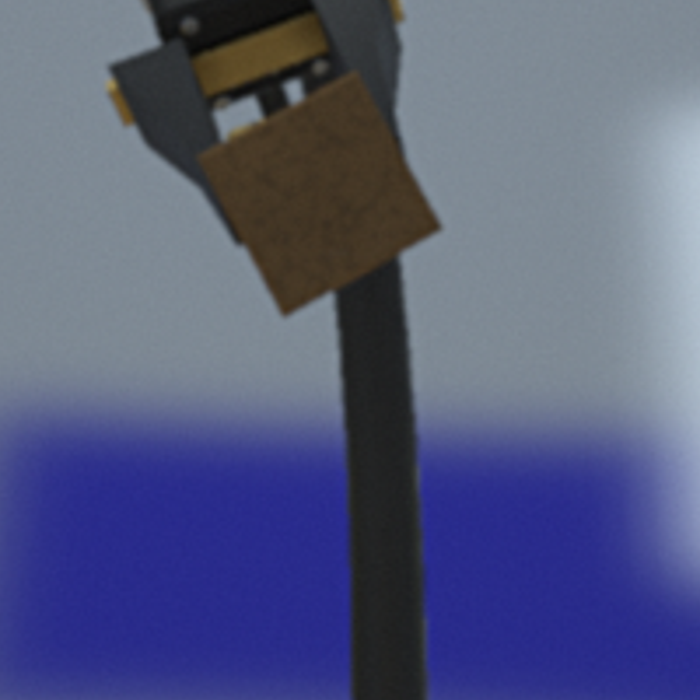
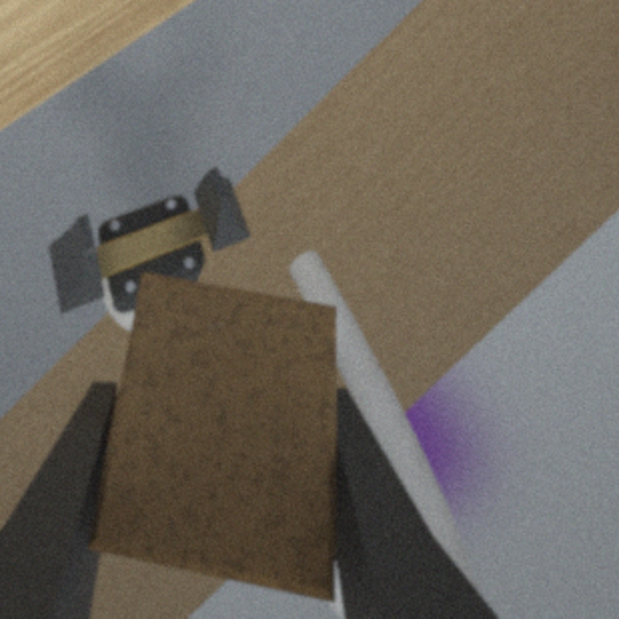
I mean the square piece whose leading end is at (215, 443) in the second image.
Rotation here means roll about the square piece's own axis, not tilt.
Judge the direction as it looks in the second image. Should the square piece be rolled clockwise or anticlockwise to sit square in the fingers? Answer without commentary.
Anticlockwise

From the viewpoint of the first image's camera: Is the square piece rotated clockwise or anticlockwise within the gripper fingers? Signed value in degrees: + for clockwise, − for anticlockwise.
-7

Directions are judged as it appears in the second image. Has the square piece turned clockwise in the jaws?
Yes

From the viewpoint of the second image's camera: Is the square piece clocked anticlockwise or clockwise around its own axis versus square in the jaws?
Clockwise
